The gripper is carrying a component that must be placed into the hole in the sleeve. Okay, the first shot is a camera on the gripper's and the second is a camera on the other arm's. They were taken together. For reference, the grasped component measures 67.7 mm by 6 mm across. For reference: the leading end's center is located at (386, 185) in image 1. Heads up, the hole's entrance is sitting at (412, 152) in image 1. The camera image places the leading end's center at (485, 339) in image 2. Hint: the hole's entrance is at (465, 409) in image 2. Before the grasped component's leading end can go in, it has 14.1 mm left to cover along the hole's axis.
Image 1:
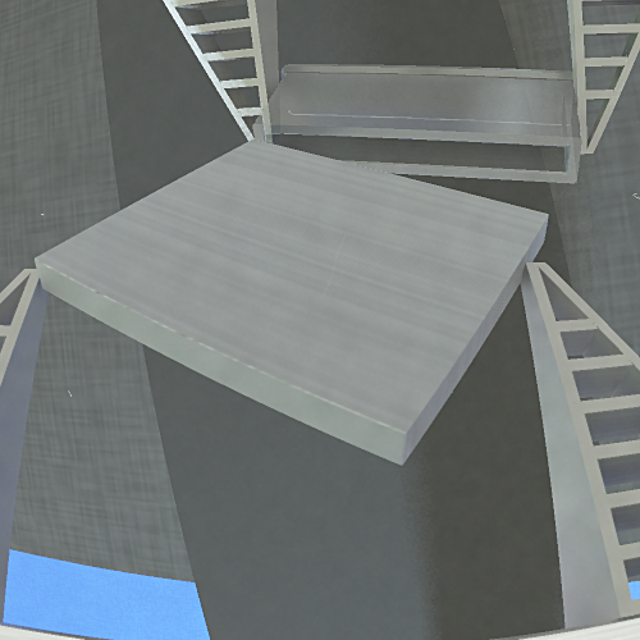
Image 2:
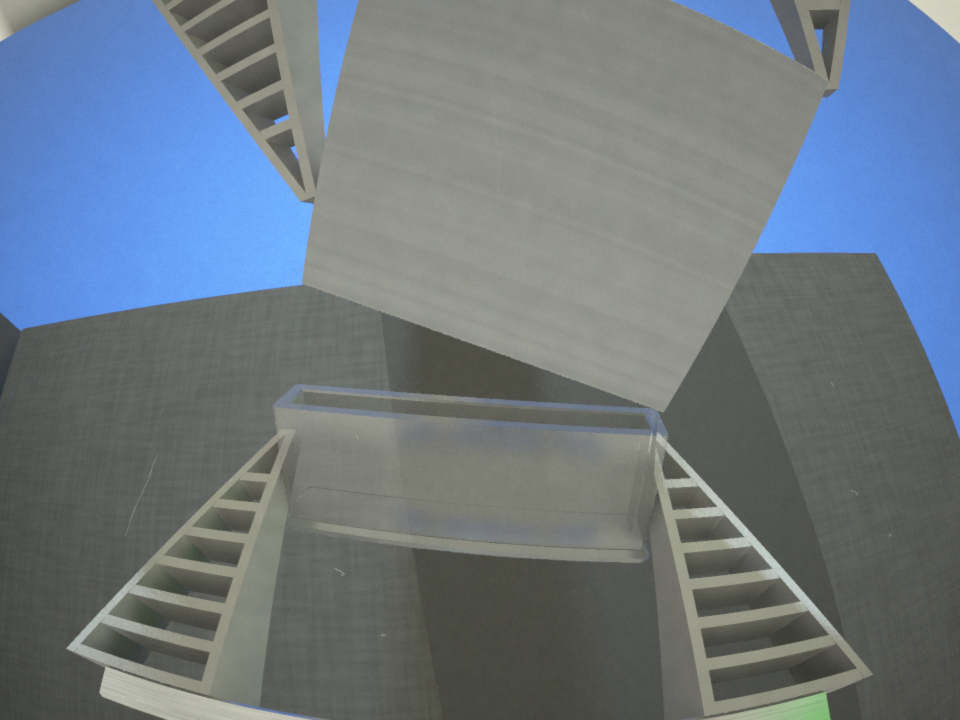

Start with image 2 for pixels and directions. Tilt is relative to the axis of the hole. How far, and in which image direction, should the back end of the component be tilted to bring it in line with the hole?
15° to the left

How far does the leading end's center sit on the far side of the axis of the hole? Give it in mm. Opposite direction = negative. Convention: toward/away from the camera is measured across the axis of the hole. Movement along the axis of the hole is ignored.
-1

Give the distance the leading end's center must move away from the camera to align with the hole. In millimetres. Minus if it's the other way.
+1

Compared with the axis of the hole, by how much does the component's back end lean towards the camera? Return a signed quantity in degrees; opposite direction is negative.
+14

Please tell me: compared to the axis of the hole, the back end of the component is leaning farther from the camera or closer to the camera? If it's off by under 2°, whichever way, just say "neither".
Closer

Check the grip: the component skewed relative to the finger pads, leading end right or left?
Left

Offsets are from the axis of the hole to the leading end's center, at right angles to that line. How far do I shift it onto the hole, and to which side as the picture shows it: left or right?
3 mm to the left

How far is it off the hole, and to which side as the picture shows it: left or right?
3 mm to the right

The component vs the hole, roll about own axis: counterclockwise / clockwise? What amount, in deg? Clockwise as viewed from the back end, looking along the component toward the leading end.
Clockwise, 2°

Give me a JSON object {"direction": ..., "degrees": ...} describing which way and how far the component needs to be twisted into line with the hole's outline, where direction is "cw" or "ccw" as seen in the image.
{"direction": "ccw", "degrees": 2}

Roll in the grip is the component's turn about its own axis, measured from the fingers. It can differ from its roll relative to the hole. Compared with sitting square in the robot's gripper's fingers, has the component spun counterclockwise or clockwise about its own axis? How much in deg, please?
Clockwise, 1°

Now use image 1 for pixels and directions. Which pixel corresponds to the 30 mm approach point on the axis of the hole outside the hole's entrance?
(389, 242)

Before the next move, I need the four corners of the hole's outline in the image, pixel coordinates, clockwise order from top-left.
(264, 134), (568, 147), (565, 173), (269, 157)

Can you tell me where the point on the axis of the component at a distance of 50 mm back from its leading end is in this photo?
(233, 310)

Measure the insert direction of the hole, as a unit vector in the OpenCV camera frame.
[0.27, -0.59, 0.77]

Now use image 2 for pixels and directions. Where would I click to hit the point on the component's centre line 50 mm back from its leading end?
(586, 52)

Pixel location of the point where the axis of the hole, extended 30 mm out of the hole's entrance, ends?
(469, 246)

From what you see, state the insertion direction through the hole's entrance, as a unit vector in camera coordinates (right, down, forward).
[-0.03, 0.94, 0.33]

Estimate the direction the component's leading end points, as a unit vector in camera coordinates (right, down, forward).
[-0.28, 0.80, 0.53]

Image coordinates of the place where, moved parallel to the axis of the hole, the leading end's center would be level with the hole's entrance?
(482, 413)

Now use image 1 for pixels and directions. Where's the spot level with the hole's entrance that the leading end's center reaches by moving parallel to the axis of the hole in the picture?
(397, 147)
